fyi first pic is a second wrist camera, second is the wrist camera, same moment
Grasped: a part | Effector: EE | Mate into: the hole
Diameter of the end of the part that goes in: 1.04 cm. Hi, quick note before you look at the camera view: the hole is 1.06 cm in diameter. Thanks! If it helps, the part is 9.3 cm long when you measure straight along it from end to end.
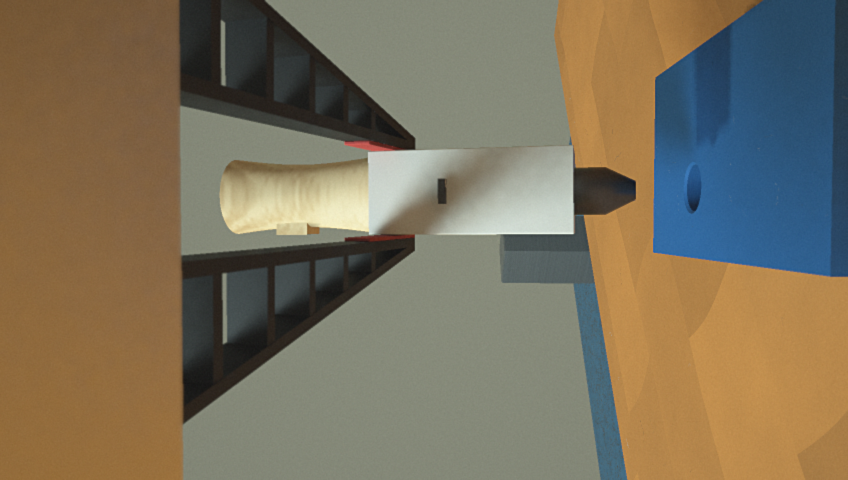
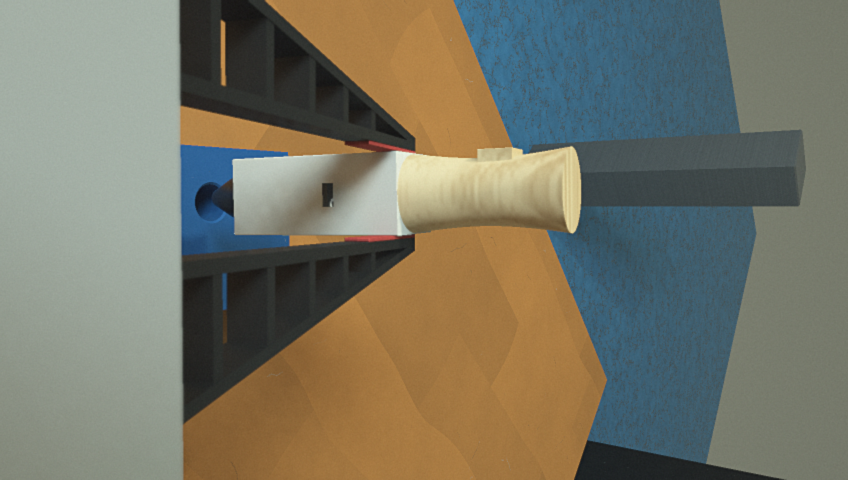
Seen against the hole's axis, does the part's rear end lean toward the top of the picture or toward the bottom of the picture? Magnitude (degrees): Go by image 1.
down, 1.2°
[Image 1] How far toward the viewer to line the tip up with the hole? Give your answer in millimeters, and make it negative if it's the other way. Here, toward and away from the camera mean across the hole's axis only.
-10.5
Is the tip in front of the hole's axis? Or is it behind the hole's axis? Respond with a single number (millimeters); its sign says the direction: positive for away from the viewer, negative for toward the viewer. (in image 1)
-10.5
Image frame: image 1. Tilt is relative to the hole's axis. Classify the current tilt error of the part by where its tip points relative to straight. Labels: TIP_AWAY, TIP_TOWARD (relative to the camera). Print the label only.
TIP_TOWARD
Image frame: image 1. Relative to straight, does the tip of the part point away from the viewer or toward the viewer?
toward
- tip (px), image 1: [635, 190]
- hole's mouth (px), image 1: [692, 187]
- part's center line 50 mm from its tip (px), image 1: [408, 194]
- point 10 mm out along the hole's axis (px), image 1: [647, 187]
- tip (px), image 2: [217, 198]
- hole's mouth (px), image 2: [211, 202]
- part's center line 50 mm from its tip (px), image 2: [388, 194]
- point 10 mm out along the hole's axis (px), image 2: [235, 202]
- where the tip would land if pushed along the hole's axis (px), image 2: [180, 198]
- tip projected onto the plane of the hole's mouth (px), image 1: [708, 190]
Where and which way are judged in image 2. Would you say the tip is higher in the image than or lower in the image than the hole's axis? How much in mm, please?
higher, 1.2 mm
